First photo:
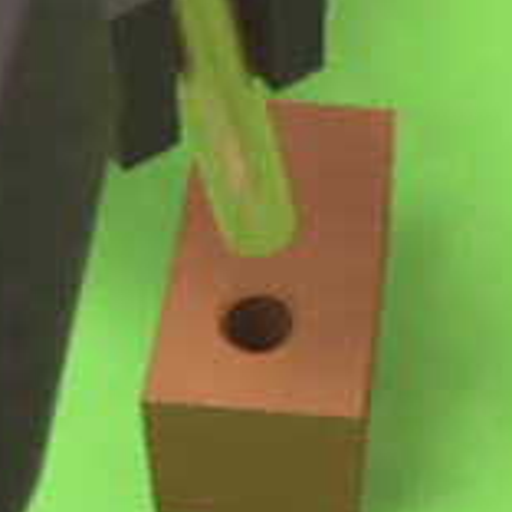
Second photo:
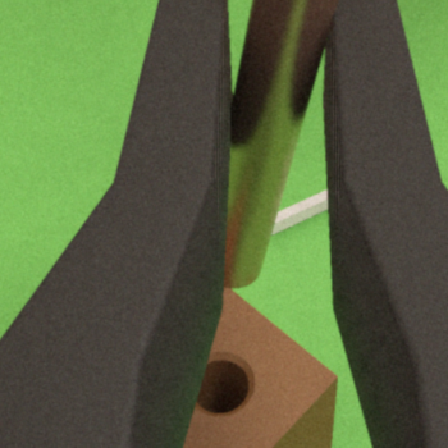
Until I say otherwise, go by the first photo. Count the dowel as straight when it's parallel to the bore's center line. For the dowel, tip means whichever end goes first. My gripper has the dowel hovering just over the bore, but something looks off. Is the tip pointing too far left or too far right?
Too far right.
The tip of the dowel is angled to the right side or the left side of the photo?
It is angled to the right side.
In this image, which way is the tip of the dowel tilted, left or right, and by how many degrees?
Right, 9 degrees
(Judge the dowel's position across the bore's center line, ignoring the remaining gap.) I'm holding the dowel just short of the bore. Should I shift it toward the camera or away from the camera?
I should shift it away from the camera.
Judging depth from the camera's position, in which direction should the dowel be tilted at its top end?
Away from the camera's position
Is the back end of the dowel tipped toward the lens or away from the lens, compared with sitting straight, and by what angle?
Toward the lens, 5°
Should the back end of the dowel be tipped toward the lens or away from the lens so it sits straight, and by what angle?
Away from the lens, 5°
